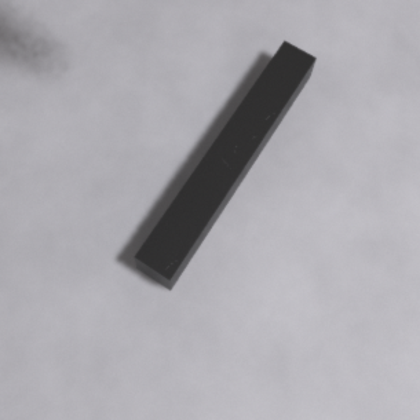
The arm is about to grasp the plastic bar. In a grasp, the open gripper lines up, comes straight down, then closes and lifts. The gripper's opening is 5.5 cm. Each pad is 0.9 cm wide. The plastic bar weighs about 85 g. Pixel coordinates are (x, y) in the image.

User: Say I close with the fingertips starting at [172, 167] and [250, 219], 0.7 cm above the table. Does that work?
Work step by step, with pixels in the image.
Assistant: Way in: clear.
The fingers overlap it by 1.9 cm from their tips.
Width at the pads: 2.2 cm
Once gripped, the pads press on it head-on.
Weight: about 85 g
Center of mass: [230, 158], 2.2 cm horizontally from the middle of where it's gripped
The pads can hold that.
Answer: Yes.
